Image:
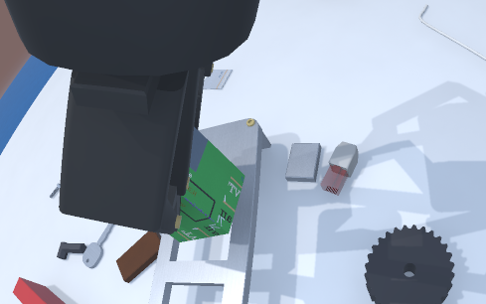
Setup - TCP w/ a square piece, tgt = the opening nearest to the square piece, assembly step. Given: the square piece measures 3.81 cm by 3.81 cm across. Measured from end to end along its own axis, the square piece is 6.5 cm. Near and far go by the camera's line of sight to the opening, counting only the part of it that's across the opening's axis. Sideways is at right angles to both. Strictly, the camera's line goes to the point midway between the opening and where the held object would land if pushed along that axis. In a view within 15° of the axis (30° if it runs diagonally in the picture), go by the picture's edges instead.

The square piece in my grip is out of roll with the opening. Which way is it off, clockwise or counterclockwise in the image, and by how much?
Clockwise, by 2°.
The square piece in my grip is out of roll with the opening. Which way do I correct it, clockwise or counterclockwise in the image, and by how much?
Counterclockwise, by 2°.
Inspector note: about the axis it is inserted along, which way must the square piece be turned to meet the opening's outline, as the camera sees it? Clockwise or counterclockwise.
counterclockwise
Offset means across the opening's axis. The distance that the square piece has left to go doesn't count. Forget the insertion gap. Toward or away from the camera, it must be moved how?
Away from the camera
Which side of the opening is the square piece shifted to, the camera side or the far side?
The camera side, 6.0 mm.
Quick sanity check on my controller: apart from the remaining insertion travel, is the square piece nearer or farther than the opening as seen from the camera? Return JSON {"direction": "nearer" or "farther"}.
{"direction": "nearer"}
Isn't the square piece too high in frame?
Yes
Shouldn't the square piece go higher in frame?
No
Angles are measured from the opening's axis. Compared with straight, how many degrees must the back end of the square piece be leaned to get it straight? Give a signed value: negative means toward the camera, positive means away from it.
-18°
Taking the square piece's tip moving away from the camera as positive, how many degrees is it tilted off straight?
-18°
